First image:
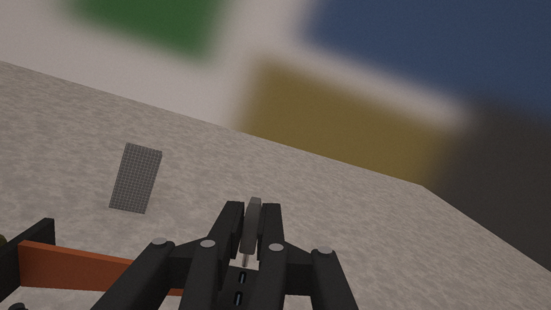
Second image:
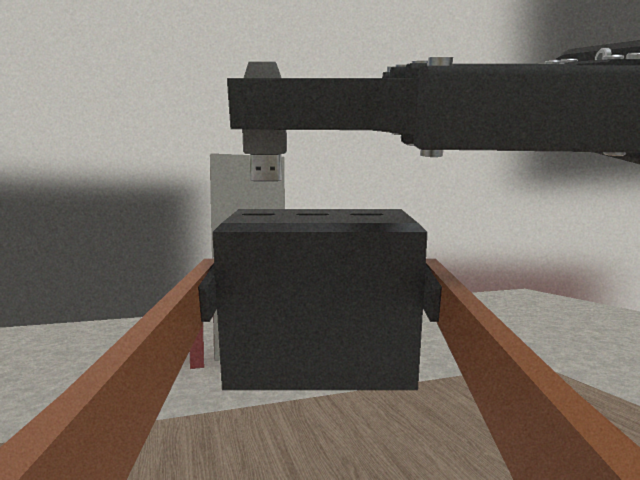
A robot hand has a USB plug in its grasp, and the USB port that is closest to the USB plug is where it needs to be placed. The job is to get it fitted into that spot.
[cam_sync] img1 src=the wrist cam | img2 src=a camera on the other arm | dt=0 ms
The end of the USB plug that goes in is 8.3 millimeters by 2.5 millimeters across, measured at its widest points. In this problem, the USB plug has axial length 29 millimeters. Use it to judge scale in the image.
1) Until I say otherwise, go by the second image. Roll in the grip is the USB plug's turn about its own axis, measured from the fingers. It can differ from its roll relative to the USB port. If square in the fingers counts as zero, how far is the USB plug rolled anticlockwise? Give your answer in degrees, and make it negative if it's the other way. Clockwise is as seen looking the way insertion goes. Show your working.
Across its leading end, its midline runs from (250, 180) to (282, 180)
Square in the fingers, that would run from (250, 180) to (282, 180)
So it's rolled about 0°
Answer: 0

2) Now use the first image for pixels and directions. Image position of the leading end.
(245, 262)

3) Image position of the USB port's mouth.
(242, 277)

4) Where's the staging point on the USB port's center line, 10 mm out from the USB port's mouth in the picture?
(246, 257)

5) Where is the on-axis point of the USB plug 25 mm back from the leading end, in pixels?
(254, 208)

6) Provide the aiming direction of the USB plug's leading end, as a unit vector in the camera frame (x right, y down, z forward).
[-0.17, 0.95, 0.27]

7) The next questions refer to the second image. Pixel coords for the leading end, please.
(266, 180)

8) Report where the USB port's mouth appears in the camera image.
(258, 214)

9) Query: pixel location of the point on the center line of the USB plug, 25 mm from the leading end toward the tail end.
(263, 79)

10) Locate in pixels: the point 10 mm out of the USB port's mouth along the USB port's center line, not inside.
(257, 176)

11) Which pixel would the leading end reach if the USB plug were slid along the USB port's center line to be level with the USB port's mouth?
(267, 214)

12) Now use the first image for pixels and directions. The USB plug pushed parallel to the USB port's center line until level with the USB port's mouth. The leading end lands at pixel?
(241, 280)
